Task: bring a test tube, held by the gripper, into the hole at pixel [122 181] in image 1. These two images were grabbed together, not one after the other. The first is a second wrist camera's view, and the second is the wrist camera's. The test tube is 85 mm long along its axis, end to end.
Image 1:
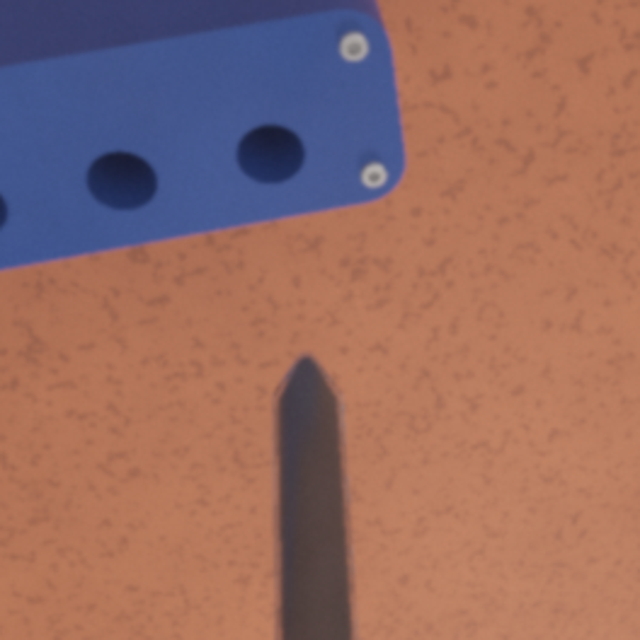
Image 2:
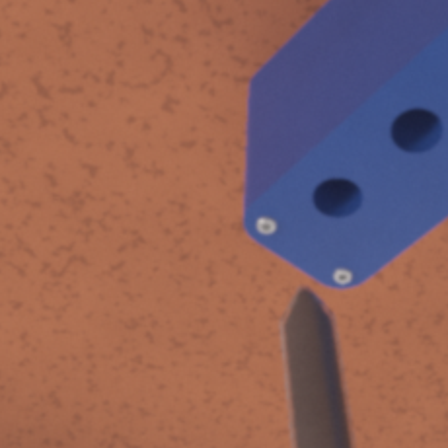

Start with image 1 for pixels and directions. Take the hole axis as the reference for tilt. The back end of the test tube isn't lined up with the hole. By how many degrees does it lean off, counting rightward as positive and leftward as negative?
-5.0°

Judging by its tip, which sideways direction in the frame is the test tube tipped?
Right

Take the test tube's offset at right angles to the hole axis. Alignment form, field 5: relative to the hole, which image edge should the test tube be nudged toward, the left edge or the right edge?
Left edge

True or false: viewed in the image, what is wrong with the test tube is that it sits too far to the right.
True

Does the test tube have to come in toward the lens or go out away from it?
in

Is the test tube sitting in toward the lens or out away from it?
out

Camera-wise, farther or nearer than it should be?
Farther
